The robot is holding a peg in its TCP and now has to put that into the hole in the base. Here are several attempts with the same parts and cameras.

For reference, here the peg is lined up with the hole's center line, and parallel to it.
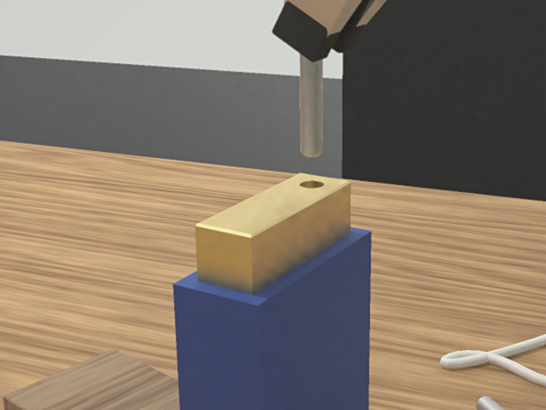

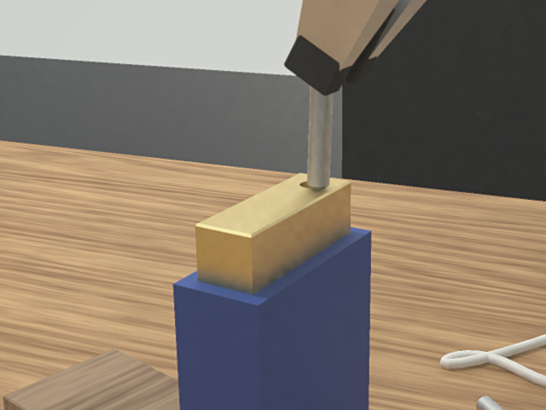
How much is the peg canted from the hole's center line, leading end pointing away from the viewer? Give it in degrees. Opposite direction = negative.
-2.5
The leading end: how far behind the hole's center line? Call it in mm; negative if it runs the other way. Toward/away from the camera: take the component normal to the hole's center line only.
-4.3

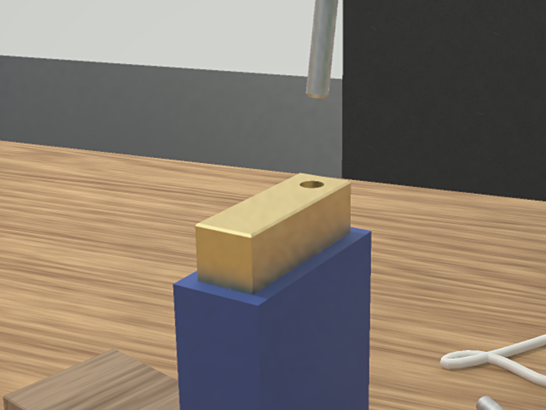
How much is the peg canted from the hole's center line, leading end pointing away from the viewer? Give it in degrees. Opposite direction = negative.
-10.0
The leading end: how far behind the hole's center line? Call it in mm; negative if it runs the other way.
3.6

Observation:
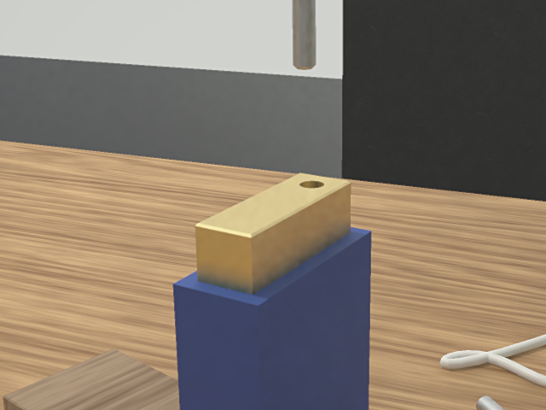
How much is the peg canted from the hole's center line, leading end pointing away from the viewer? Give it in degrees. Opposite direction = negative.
-0.5
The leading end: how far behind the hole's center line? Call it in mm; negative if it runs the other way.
1.0

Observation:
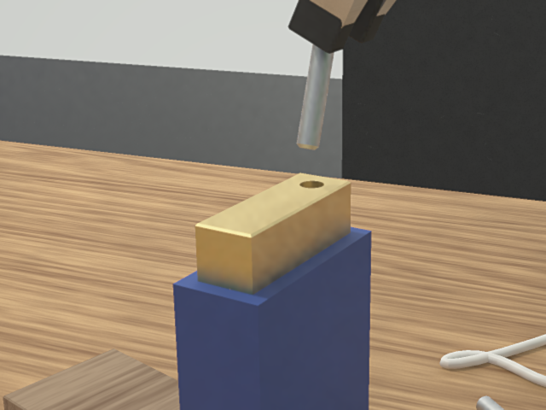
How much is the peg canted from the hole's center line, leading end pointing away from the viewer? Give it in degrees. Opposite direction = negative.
-17.5
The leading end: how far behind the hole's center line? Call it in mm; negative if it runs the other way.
-0.9
